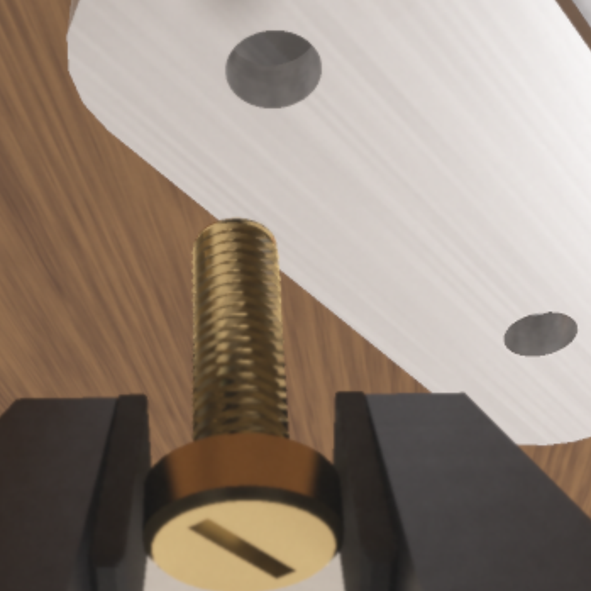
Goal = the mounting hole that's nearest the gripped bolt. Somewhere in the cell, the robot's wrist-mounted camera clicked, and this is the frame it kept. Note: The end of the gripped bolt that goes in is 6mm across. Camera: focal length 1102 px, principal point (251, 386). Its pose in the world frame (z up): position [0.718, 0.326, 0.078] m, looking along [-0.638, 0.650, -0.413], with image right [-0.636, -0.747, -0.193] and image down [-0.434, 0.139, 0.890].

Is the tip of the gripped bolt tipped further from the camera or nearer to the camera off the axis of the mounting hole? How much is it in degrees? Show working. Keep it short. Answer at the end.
If it were straight, the gripped bolt would be seen about 48° from end-on
It's seen about 45° from end-on
Its rear end leans 48 - 45 = 3° nearer to the camera, so its tip points further from the camera
Final answer: 3 deg further
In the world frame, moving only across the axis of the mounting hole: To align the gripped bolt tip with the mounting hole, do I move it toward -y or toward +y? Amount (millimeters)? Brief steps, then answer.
Move to the right ≈ 3.0 mm, along [-0.62, -0.76, -0.21]
Move further from the camera ≈ -3.4 mm, along [-0.78, 0.60, 0.17]
y: 3.0 × -0.76 + -3.4 × 0.6 = -4.3 mm
Final answer: 4.3 mm -y
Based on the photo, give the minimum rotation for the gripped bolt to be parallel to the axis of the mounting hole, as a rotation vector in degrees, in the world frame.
[-3, -2, -1]
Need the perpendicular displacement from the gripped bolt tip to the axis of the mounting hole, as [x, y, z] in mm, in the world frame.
[0.8, -4.3, -1.2]
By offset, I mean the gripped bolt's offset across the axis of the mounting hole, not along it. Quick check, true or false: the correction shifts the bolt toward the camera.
True
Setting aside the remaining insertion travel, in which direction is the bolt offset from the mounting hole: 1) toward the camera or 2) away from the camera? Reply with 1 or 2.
2
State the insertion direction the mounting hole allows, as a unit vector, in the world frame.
[0.00, 0.27, -0.96]
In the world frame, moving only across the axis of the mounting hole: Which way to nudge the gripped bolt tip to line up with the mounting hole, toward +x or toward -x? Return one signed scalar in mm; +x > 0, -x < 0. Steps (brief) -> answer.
Move to the right ≈ 3.0 mm, along [-0.62, -0.76, -0.21]
Move further from the camera ≈ -3.4 mm, along [-0.78, 0.60, 0.17]
x: 3.0 × -0.62 + -3.4 × -0.78 = 0.8 mm
Final answer: 0.8
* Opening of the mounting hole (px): (273, 70)
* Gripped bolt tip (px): (235, 246)
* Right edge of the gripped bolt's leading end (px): (277, 245)
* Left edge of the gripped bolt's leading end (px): (193, 248)
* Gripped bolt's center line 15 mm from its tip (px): (240, 421)
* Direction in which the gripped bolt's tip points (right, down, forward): [-0.03, -0.79, 0.62]
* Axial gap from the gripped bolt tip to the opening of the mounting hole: 14.3 mm
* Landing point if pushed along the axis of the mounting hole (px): (234, 107)
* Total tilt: 3 deg
